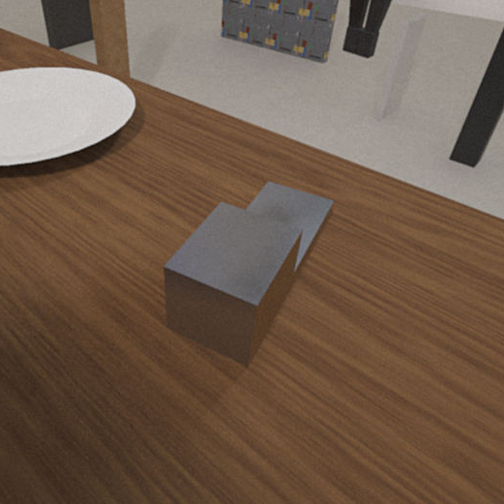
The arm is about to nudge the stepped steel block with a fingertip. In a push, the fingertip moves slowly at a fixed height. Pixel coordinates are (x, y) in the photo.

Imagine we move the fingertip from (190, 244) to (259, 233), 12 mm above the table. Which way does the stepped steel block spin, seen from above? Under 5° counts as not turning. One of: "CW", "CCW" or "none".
CW
